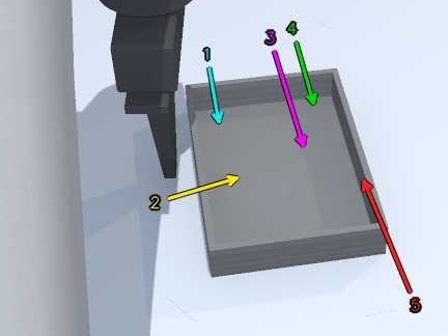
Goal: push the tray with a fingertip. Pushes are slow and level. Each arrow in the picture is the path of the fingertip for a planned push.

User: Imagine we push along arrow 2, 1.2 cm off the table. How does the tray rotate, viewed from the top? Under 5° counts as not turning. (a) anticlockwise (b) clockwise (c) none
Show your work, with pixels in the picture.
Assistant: The push goes from [169, 198] to [236, 178].
In the picture, it goes mostly right.
The center of mass is at [279, 169]. Projected to the push's height, it's at [279, 164].
The push's line passes through the center of mass.
Pushing right, through the center of mass, slides it with almost no turn.
Answer: c
